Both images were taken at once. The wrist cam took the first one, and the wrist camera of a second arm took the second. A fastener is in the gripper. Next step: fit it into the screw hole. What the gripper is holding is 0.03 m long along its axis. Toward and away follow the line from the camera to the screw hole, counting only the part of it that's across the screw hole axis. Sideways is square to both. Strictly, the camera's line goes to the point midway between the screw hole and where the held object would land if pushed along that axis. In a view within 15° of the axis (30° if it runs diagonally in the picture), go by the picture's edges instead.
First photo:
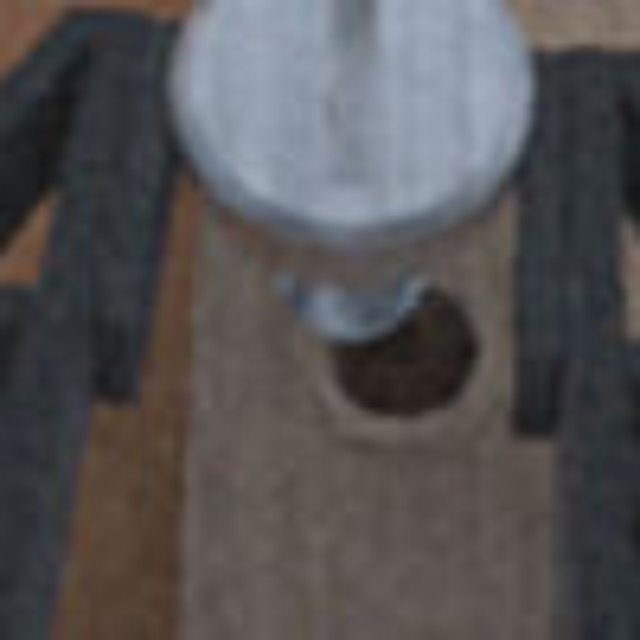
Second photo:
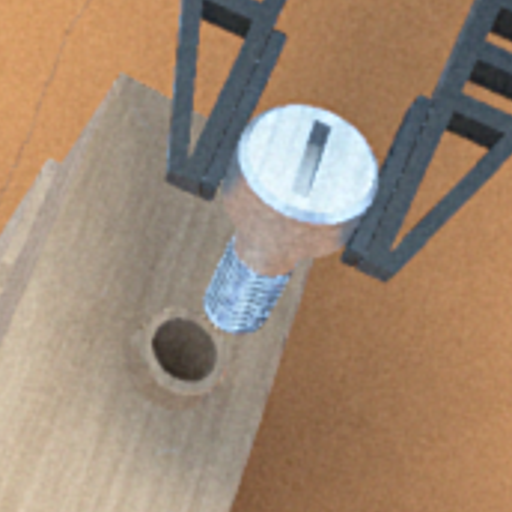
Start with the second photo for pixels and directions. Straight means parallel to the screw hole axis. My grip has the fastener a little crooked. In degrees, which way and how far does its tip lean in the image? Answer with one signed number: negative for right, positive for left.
-9°
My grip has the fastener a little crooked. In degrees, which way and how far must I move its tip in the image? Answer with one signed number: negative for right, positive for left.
9°
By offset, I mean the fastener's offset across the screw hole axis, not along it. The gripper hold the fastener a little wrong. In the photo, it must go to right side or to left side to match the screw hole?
Left side
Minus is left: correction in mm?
-1.0 mm
